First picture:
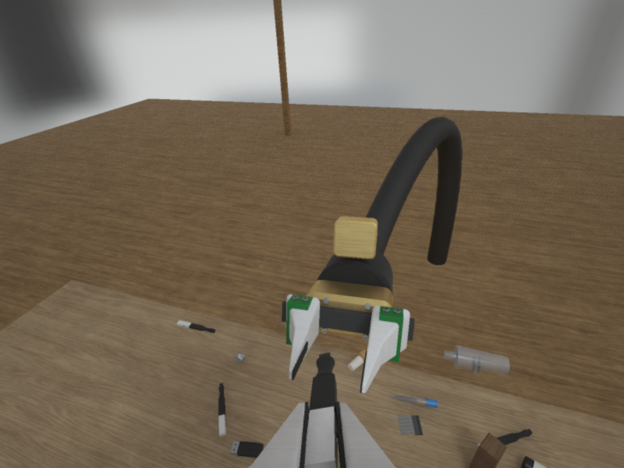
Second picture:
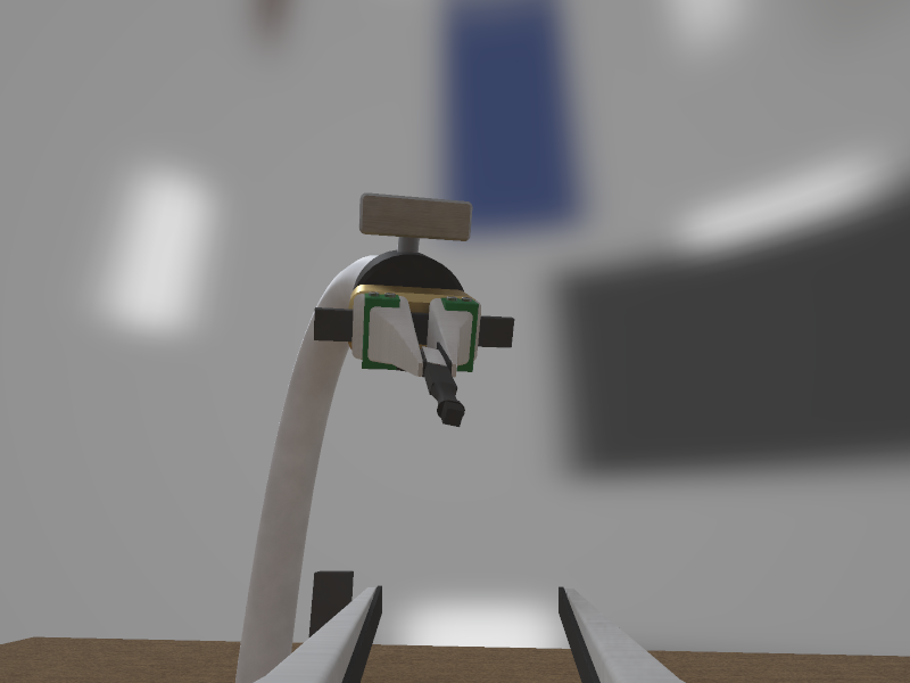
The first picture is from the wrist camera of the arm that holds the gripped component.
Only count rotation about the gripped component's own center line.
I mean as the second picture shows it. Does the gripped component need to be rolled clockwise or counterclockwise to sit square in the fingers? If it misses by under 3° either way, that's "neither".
counterclockwise
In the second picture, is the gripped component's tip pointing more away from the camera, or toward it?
toward
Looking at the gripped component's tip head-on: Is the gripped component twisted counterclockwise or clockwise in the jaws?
clockwise
